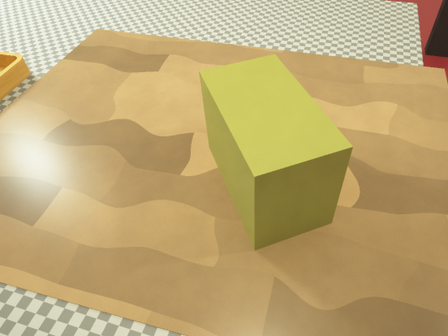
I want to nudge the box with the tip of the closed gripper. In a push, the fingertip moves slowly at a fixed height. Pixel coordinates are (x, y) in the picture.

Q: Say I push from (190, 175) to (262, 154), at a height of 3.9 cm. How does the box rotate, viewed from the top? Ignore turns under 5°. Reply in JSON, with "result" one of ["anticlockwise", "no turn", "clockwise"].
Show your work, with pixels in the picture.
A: In the picture, it goes mostly right.
The center of mass is at (265, 147). Projected to the push's height, it's at (265, 153).
The push's line passes through the center of mass.
Pushing right, through the center of mass, slides it with almost no turn.
Answer: {"result": "no turn"}
